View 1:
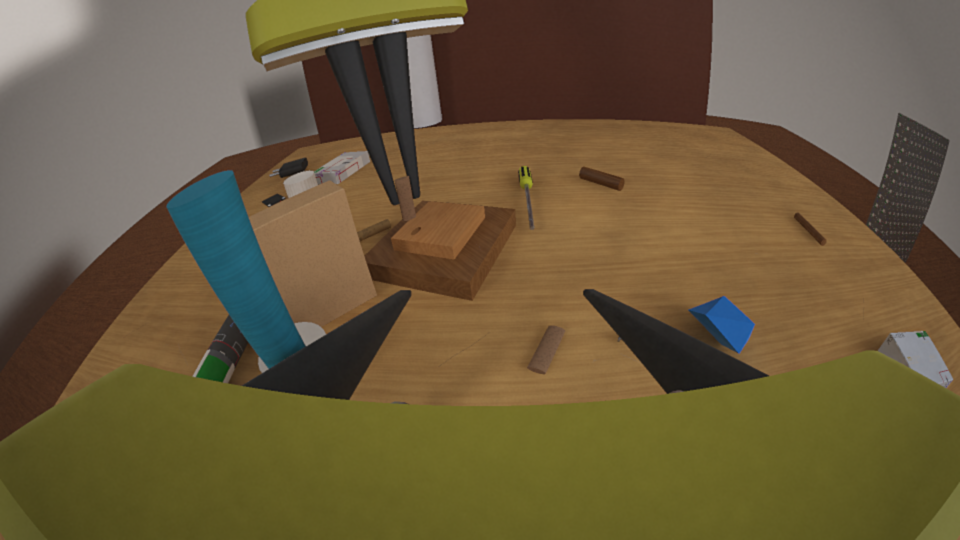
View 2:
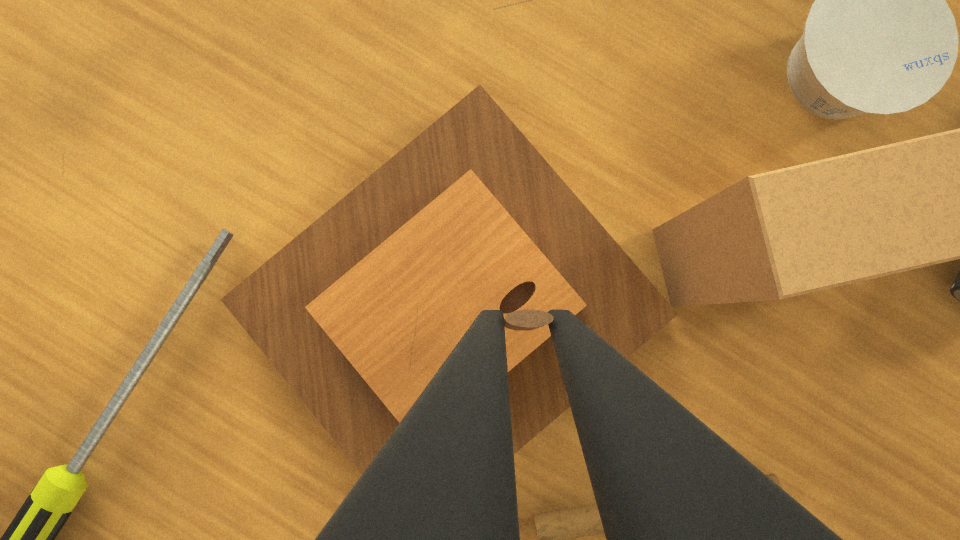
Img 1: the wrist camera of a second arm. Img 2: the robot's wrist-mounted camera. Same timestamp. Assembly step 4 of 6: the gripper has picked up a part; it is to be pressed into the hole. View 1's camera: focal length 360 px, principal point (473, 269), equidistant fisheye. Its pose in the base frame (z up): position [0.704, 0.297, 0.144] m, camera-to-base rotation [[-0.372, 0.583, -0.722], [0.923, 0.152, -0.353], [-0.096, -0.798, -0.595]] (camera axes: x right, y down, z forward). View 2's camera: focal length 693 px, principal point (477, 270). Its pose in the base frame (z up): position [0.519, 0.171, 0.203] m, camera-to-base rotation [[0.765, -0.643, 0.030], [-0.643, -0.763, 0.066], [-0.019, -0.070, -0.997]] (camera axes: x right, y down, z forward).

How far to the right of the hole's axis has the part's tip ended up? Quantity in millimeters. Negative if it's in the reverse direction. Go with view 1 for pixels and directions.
-2

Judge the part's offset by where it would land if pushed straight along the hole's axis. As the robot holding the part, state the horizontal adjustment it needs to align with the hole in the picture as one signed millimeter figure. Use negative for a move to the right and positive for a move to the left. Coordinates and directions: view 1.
-2 mm

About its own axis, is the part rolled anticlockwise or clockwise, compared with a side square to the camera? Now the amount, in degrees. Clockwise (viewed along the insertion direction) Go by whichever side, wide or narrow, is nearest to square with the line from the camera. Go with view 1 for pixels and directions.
Hard to tell from this view: somewhere between 3° clockwise and 30° anticlockwise. A closer look or another angle would help.

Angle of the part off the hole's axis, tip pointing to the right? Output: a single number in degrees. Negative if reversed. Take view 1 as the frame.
-1

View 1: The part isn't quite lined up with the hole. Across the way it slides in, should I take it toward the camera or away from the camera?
toward

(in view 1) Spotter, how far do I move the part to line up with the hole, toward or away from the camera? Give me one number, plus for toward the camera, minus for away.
+6 mm

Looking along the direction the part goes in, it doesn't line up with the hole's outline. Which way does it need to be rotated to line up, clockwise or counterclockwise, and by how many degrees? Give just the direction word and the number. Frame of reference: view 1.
counterclockwise 40

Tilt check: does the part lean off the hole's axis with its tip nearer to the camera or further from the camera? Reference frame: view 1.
further
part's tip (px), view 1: (409, 218)
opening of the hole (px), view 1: (415, 231)
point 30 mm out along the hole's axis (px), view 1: (407, 191)
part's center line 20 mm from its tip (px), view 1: (404, 192)
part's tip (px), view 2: (522, 323)
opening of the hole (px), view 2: (517, 297)
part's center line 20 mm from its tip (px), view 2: (526, 320)
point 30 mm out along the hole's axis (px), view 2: (522, 292)
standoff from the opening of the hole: 7 mm
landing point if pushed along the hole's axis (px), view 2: (521, 323)
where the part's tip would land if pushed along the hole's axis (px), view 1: (411, 227)
